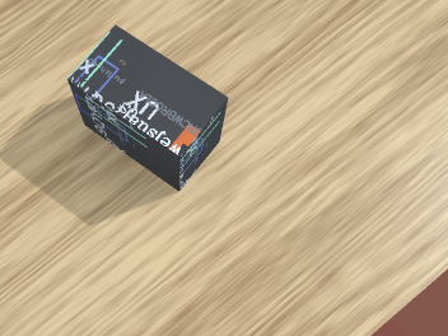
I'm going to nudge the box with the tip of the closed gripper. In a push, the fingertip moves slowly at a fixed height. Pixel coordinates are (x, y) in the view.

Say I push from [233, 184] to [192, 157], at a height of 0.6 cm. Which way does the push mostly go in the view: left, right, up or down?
left

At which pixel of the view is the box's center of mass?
[149, 112]

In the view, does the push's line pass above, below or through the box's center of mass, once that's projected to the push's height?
Through it

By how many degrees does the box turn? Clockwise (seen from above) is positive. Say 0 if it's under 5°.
0
